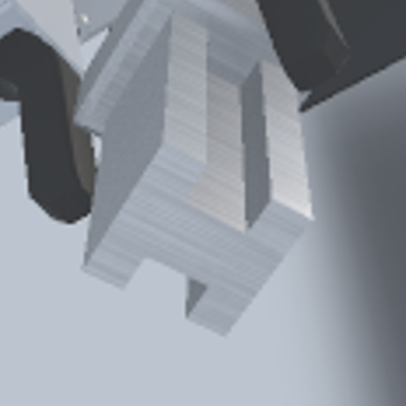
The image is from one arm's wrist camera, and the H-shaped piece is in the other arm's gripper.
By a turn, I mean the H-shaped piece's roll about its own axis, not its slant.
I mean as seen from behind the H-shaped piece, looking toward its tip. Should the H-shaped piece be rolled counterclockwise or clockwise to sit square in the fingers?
counterclockwise
